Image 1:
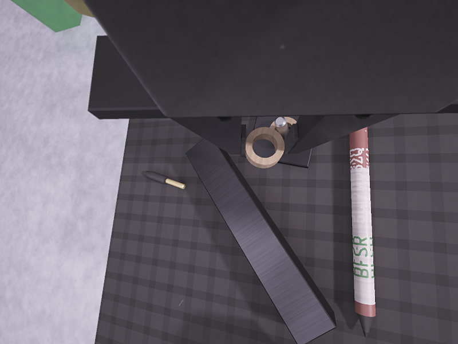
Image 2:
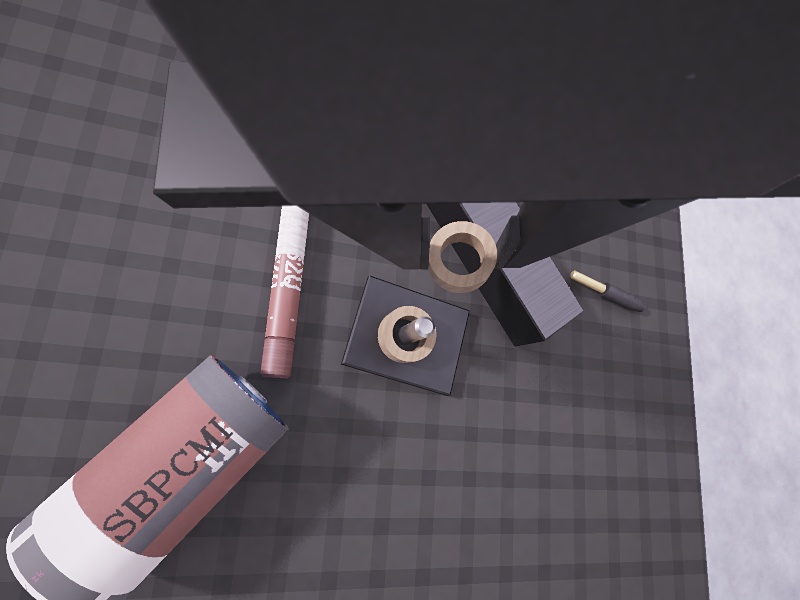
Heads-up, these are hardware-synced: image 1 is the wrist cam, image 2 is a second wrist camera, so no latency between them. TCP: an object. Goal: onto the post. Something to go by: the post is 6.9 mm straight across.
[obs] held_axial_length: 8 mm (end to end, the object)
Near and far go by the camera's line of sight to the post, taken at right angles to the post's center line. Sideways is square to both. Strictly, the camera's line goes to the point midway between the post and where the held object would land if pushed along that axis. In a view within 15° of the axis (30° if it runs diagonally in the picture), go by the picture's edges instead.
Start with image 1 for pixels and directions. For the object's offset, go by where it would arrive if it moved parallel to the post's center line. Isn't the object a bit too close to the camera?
Yes
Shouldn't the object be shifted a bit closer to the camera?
No
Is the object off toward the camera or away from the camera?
toward the camera
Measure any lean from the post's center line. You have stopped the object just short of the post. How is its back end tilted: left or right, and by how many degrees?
Right, 16.7°
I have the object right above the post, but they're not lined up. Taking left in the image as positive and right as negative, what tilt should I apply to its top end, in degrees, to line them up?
16.7°
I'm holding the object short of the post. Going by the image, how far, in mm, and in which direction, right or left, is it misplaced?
16 mm, left
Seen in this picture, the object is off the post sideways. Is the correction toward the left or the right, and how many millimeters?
Toward the right, 16 mm
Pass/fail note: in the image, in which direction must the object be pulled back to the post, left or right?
Right
